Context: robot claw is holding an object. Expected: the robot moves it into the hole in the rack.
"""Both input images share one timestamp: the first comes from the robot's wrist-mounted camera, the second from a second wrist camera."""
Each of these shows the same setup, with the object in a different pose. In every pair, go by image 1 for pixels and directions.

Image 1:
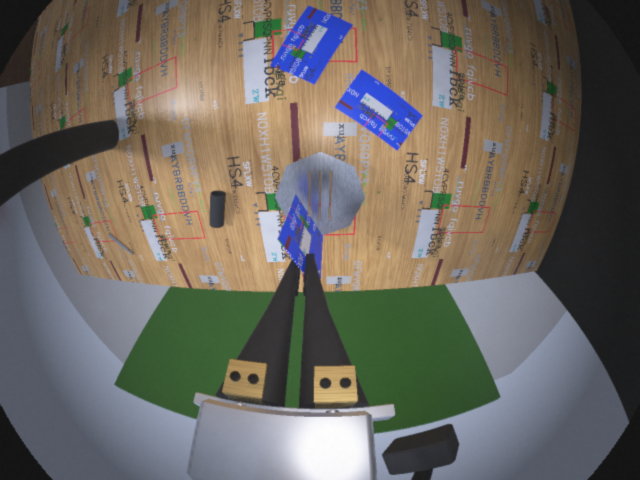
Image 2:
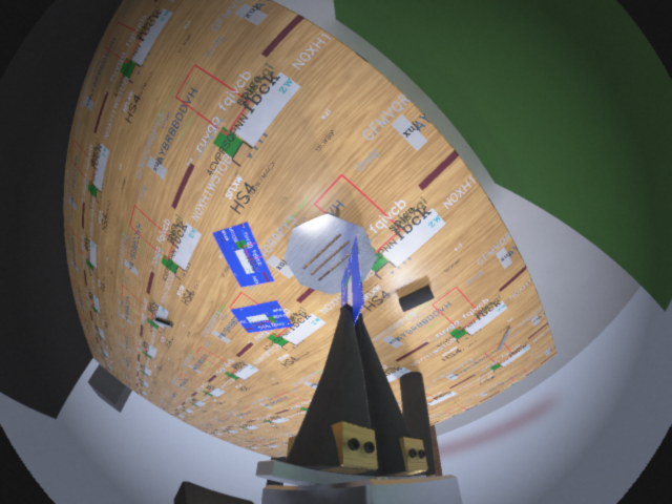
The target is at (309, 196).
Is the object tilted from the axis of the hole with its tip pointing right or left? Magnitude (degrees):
right, 1.9°
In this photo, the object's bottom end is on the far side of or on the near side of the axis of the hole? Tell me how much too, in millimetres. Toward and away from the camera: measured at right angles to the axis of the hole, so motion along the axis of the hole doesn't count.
far side, 17.1 mm
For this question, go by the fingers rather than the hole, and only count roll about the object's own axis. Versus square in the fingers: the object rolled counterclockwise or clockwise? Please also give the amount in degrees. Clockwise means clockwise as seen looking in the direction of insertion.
counterclockwise, 30.5°

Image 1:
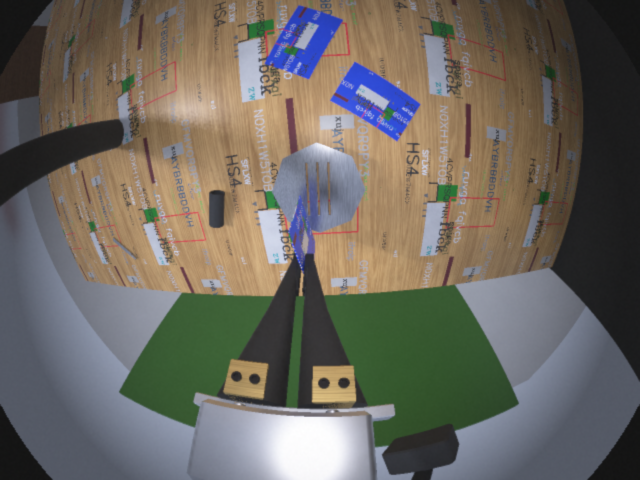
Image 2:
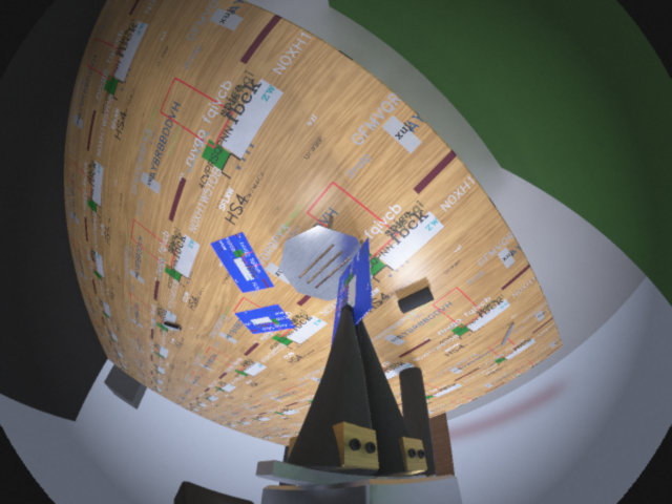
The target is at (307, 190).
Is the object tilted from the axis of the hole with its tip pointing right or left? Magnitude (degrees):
left, 1.9°
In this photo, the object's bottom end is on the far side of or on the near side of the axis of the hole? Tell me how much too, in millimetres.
far side, 29.4 mm
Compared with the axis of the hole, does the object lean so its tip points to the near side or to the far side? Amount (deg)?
far side, 0.7°
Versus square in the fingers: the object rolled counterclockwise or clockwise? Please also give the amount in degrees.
counterclockwise, 15.9°
